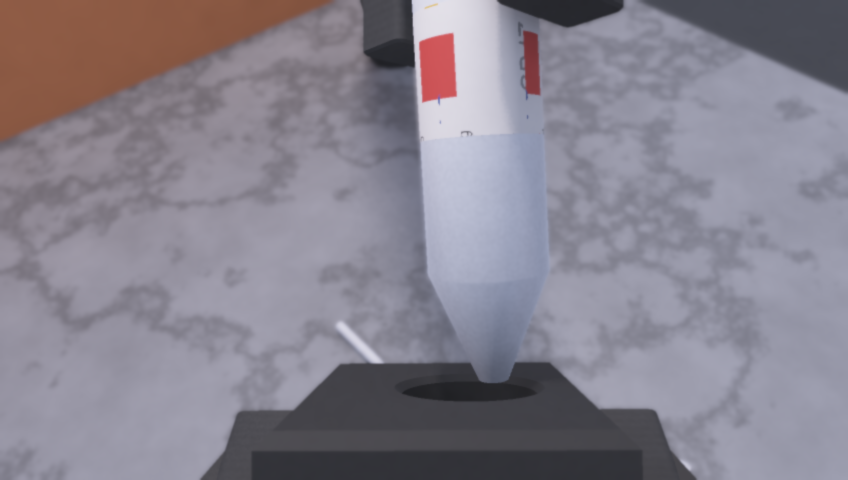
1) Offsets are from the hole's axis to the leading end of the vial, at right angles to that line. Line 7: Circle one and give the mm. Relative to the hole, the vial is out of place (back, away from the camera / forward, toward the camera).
Back, away from the camera, 4.6 mm
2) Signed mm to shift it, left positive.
4.2 mm
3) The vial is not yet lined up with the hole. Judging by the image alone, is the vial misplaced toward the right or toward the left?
Toward the right
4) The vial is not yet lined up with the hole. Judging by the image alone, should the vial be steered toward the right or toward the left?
Toward the left
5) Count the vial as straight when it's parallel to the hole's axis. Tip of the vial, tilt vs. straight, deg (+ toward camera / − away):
-7°
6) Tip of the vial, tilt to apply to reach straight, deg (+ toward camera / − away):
7°
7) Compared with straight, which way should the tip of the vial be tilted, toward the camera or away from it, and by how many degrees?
Toward the camera, 7°
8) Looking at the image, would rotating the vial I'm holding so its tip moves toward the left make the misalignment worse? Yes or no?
No
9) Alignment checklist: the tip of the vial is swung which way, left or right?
right
